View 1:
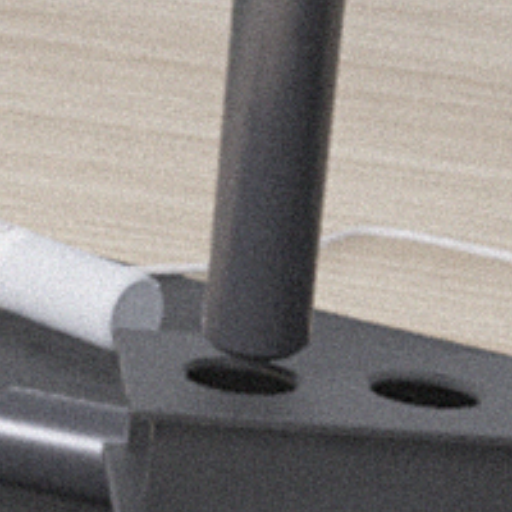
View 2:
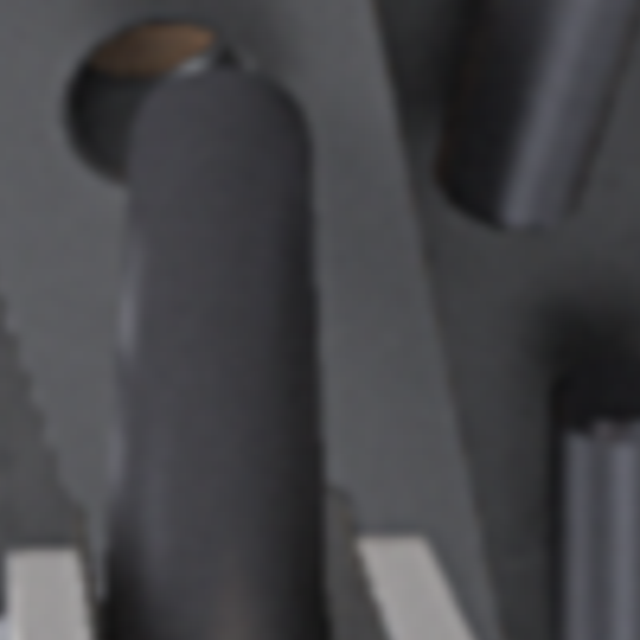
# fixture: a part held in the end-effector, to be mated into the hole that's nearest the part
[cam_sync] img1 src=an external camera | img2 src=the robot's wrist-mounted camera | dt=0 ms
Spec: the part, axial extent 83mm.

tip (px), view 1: (255, 343)
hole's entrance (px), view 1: (241, 375)
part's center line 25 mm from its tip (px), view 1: (270, 192)
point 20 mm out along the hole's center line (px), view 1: (255, 250)
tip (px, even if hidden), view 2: (220, 134)
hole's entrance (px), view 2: (161, 107)
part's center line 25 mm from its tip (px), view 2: (218, 286)
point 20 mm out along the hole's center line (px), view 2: (182, 224)
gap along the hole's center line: 3.8 mm
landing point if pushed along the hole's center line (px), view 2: (216, 113)
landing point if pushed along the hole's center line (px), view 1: (252, 367)
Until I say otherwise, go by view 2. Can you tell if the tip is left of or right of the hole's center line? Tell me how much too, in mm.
5.0 mm right
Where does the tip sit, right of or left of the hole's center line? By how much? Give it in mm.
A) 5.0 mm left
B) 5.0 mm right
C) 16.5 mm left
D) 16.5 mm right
B
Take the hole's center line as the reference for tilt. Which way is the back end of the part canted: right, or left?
It's canted left.
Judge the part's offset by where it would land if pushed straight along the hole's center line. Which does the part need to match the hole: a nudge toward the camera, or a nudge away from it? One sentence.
It needs a nudge toward the camera.
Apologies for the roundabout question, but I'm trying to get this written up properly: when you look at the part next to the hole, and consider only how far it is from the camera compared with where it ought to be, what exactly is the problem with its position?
It's too far from the camera
